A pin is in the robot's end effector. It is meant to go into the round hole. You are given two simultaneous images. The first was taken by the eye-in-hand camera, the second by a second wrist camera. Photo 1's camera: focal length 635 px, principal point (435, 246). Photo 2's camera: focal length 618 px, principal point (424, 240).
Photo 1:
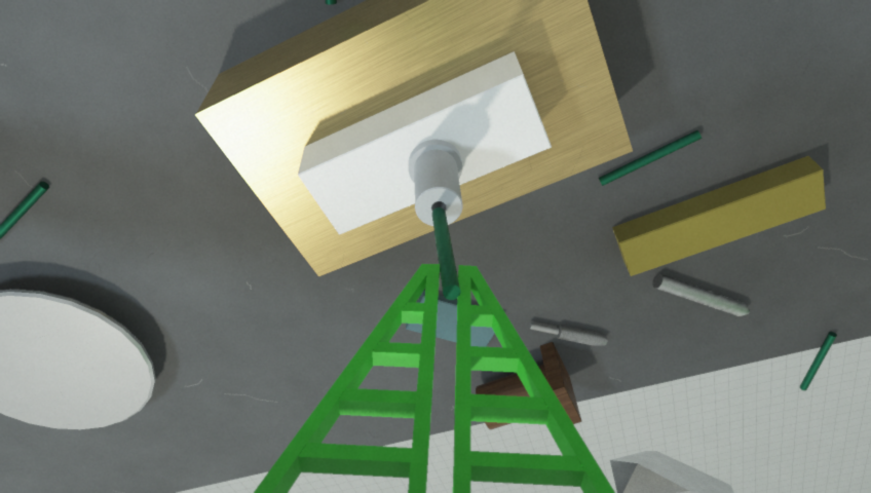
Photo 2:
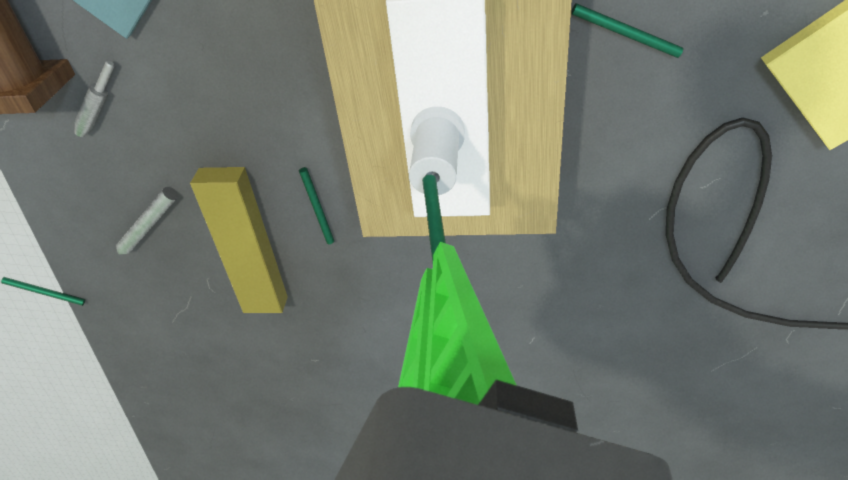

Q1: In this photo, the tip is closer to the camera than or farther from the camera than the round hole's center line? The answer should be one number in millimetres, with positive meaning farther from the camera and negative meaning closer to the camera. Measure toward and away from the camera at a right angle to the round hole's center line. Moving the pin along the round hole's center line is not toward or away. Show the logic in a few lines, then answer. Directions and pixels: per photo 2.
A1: Photo 2: tip at (429, 179), round hole at (432, 177)
Photo 1: tip at (438, 213), round hole at (439, 207)
Let g be the gap along the axis, d the offset away from photo 2's camera, and s the offset to the right in photo 2
s ≈ -1.0 mm
In photo 2 it looks 0.8 mm out along the axis: 0.59 g + 0.8 d = 0.8
In photo 1 it looks -0.3 mm across the axis (right is positive): 0.98 d - 0.17 s = -0.3
Solving: g = 2.0 mm, d = -0.5 mm
So: -0.5
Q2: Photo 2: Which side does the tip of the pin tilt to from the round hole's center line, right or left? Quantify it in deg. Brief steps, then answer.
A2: Tip at (429, 179)
20 mm back along its center line: (434, 221)
If it were straight, that would be at (424, 218)
The difference has a component of 10.7 px right
At about 3.2 px/mm, that's 10.7 / 3.2 = 3.3 mm
Its tail end leans asin(3.3 / 20) = 9° that way, so its tip points left
So: Left, 9°
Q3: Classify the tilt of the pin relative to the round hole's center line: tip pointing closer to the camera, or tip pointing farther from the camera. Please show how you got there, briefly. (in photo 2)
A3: Tip at (429, 179)
20 mm back along its center line: (434, 221)
If it were straight, that would be at (424, 218)
The difference has a component of 3.0 px farther from the camera
At about 2.44 px/mm, that's 3.0 / 2.44 = 1.2 mm
Its tail end leans asin(1.2 / 20) = 3° that way, so its tip points closer to the camera
So: Closer
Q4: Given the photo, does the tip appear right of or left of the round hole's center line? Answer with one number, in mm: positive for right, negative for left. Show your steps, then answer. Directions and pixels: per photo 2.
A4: Tip at (429, 179), round hole at (432, 177)
Gap along the axis ≈ 2.0 mm
Pushed straight in, it lands at (429, 176)
Its miss has a component of 3.1 px left
Scale that way ≈ 2.96 px/mm
Offset = 3.1 / 2.96 = 1.0 mm
So: -1.0
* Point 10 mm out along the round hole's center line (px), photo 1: (440, 224)
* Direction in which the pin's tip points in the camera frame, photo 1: [-0.06, -0.46, 0.89]
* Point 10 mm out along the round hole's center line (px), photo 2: (430, 195)
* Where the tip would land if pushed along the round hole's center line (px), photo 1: (438, 210)
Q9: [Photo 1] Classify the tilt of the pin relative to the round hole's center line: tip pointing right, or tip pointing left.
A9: Left
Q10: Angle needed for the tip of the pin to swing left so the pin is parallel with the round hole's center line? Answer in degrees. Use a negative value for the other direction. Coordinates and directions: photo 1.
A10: -2
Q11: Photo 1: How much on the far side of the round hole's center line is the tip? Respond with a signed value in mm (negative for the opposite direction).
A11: 1.1
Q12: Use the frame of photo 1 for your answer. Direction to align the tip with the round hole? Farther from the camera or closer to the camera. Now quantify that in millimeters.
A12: Closer, 1.1 mm
